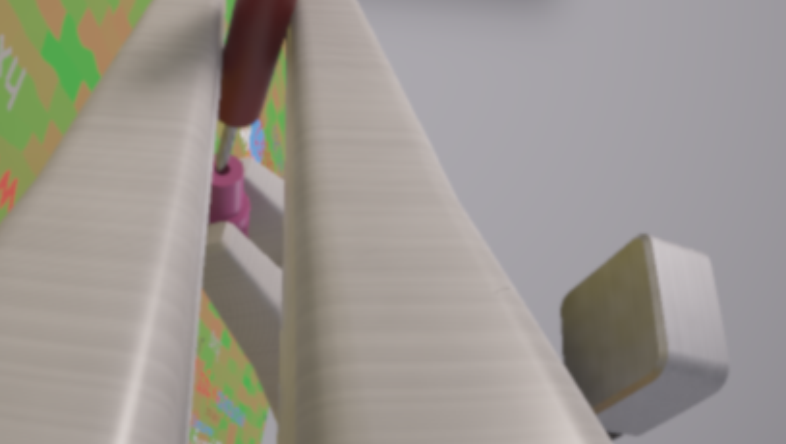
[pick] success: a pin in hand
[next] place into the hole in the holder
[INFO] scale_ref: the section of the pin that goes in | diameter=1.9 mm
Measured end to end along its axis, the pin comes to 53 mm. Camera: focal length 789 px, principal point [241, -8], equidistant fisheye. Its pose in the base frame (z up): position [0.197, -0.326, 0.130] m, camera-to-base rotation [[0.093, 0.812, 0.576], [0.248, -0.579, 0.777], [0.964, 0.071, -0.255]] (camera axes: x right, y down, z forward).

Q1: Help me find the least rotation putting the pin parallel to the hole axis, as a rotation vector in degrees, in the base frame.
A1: [-1, -10, -6]
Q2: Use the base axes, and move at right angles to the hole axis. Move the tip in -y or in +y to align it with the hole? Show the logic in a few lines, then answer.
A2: Move right ≈ 0.6 mm, along [0.12, 0.25, 0.96]
Move away from the camera ≈ 24.9 mm, along [-0.03, 0.97, -0.25]
y: 0.6 × 0.25 + 24.9 × 0.97 = 24.3 mm
Final answer: +y
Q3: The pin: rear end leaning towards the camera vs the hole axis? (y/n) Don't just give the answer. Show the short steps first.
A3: Tip at [218, 170]
30 mm back along its center line: [256, 35]
If it were straight, that would be at [221, 6]
The difference has a component of 24.4 px towards the camera
At about 5.44 px/mm, that's 24.4 / 5.44 = 4.5 mm
Its rear end leans asin(4.5 / 30) = 9° that way, so its tip points away from the camera
Final answer: yes
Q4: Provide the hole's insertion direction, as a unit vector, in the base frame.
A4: [0.99, 0.00, -0.13]
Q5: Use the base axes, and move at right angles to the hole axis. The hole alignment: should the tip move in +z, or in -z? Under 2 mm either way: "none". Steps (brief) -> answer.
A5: Move right ≈ 0.6 mm, along [0.12, 0.25, 0.96]
Move away from the camera ≈ 24.9 mm, along [-0.03, 0.97, -0.25]
z: 0.6 × 0.96 + 24.9 × -0.25 = -5.6 mm
Final answer: -z
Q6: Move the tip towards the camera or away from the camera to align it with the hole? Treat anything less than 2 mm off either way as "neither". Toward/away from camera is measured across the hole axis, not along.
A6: away
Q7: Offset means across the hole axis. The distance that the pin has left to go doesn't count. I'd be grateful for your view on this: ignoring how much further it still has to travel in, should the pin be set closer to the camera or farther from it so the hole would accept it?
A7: farther
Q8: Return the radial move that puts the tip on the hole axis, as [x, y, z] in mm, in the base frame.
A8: [-0.7, 24.2, -5.7]
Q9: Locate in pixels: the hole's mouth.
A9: [222, 169]
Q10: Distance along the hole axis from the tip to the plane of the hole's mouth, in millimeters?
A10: 29.4 mm
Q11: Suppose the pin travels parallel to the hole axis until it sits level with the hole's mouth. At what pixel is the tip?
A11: [217, 278]
